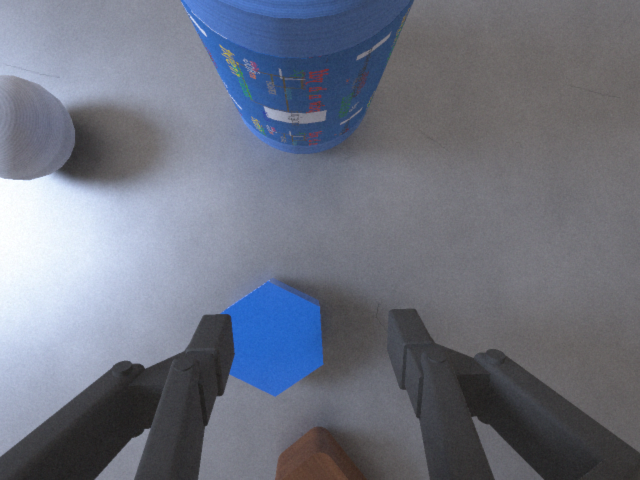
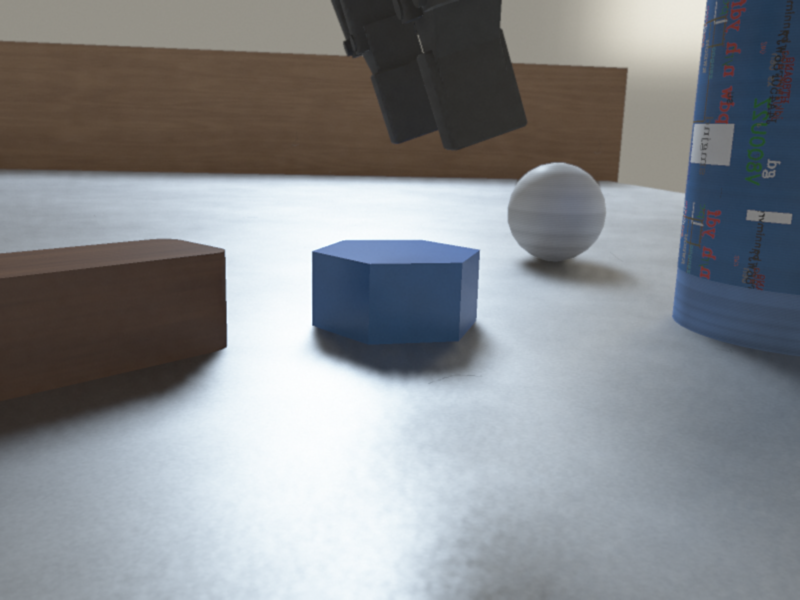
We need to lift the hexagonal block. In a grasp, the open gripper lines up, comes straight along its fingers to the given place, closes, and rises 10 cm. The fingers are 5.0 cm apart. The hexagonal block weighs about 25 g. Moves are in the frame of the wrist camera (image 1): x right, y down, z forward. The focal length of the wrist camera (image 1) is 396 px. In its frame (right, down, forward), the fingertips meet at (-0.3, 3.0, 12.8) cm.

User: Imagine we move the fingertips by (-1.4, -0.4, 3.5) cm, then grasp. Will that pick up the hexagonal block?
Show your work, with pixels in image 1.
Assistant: Open fingertips: (217, 304) and (338, 300)
Their height above the table: 1.4 cm
Way in: clear.
The fingers overlap it by 0.8 cm from their tips.
Width at the pads: 3.9 cm
Once gripped, the pads press on it head-on.
Weight: about 25 g
Center of mass: (274, 333)
The pads can hold that.
Answer: Yes
